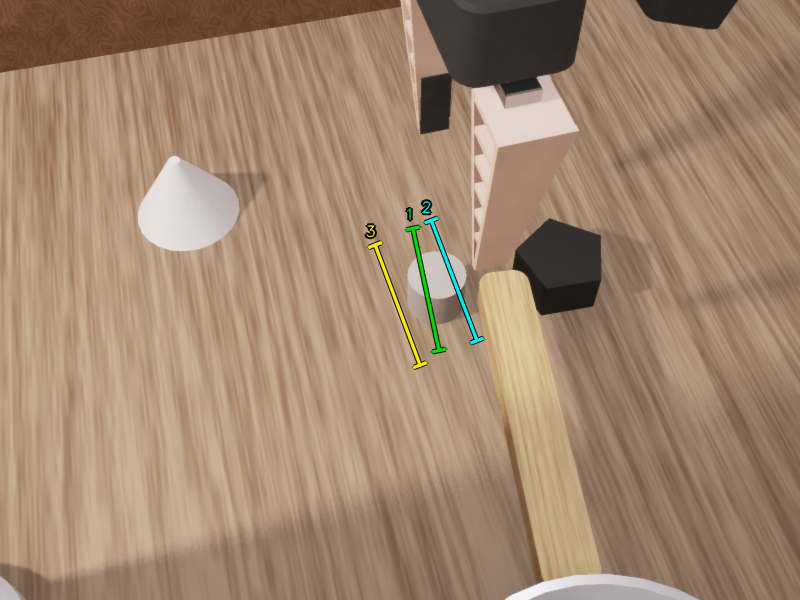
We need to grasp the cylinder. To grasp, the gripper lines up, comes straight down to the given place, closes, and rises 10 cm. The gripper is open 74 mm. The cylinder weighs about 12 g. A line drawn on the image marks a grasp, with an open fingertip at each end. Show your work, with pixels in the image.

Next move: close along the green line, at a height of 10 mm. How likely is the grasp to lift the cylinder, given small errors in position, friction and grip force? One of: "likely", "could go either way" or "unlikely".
Open fingertips: [412, 228] and [439, 350]
Way in: clear.
The fingers overlap it by 12 mm from their tips.
Width at the pads: 27 mm
Once gripped, the pads press on it head-on.
Weight: about 12 g
Center of mass: [436, 288], 5 mm horizontally from the middle of where it's gripped
The pads can hold that.
Answer: likely
